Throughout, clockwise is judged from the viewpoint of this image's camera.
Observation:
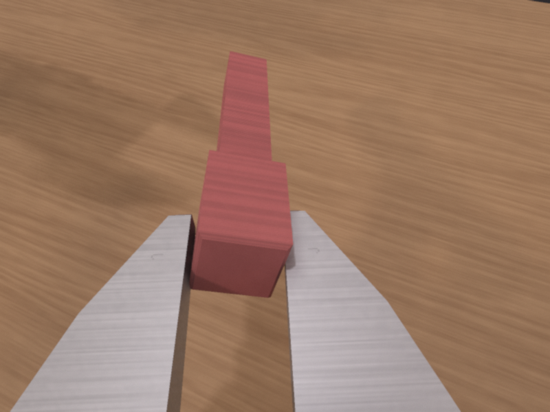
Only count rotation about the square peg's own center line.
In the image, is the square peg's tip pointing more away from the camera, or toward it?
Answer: away
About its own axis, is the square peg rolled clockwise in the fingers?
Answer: yes
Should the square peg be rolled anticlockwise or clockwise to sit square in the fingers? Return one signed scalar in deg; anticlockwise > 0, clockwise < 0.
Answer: 15
